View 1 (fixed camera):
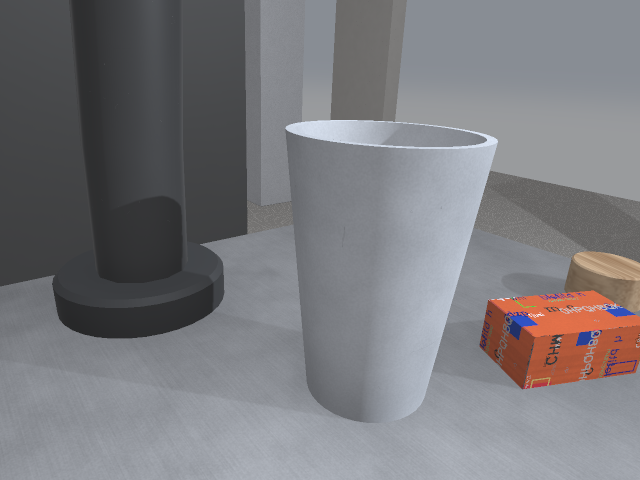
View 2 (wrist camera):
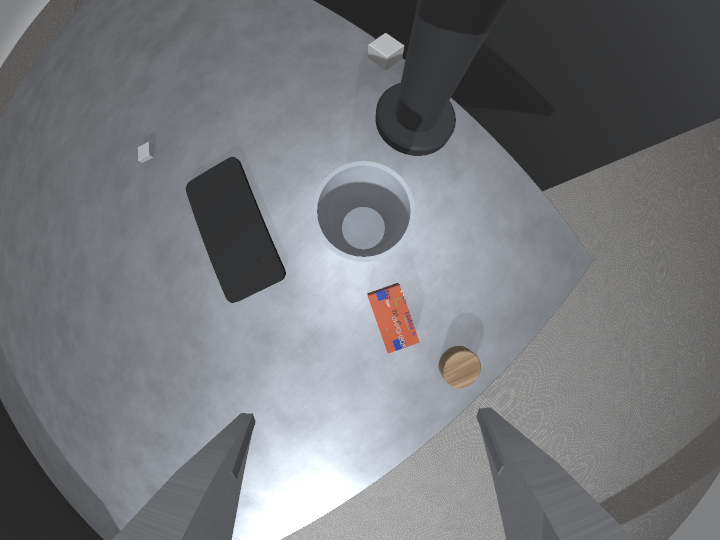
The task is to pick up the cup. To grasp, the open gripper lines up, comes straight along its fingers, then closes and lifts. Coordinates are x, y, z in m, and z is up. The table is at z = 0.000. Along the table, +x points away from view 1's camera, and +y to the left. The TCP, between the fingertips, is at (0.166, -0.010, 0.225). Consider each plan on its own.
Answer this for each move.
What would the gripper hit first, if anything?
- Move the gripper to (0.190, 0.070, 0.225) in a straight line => Nothing
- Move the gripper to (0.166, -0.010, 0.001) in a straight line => The box
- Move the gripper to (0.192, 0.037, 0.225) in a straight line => Nothing
